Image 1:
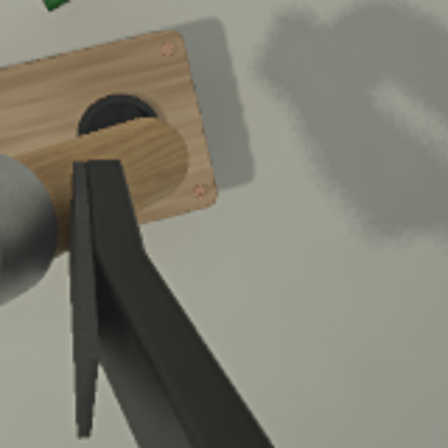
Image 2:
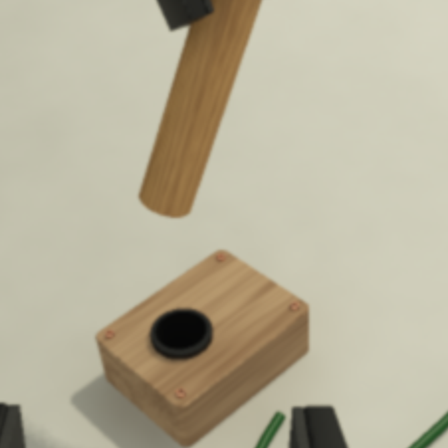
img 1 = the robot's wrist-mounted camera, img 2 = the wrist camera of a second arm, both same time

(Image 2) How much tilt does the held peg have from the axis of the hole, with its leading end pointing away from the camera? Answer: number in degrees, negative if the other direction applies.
-13.0
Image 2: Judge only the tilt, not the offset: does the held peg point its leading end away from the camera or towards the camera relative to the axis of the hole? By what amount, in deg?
towards, 13.0°
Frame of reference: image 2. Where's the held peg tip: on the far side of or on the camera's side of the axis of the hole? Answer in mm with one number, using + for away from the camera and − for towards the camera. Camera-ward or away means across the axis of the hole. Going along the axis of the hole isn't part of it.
-1.1
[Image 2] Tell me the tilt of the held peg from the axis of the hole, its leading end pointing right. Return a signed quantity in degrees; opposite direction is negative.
-24.0
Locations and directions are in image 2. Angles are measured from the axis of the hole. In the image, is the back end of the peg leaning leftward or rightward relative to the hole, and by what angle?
Rightward, 24.0°
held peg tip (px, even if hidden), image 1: (150, 158)
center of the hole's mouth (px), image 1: (120, 137)
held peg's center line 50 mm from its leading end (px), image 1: (59, 197)
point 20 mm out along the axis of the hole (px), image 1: (128, 144)
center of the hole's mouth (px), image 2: (181, 330)
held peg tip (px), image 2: (163, 206)
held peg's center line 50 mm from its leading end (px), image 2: (208, 66)
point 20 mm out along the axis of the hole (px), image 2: (175, 294)
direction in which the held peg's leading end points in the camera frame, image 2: [-0.29, 0.83, 0.47]
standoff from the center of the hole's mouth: 64.0 mm
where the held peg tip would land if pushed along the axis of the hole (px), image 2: (182, 331)
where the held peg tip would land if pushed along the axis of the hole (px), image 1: (120, 133)
